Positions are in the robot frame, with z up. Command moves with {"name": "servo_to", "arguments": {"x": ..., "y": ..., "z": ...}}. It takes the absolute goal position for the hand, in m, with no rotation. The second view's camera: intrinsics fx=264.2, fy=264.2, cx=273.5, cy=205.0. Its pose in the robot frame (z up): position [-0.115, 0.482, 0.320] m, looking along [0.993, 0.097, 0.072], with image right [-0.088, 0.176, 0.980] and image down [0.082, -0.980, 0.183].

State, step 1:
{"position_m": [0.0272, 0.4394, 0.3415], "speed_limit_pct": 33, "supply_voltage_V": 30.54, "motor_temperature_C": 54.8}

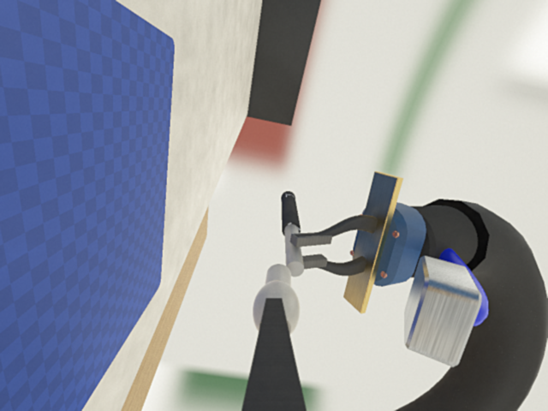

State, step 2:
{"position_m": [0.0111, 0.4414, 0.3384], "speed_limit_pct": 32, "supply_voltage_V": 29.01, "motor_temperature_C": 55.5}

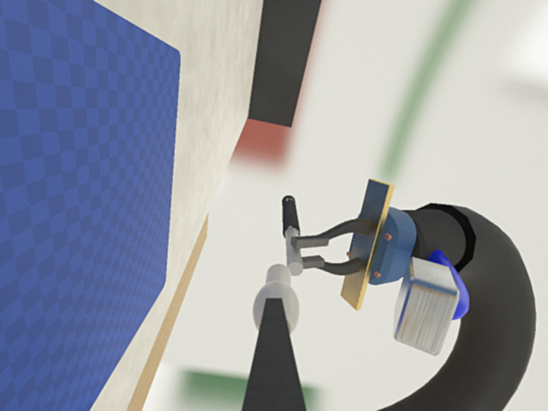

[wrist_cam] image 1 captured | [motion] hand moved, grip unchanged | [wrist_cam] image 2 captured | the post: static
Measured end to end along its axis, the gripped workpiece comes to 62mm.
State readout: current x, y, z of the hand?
[0.0111, 0.4414, 0.3384]
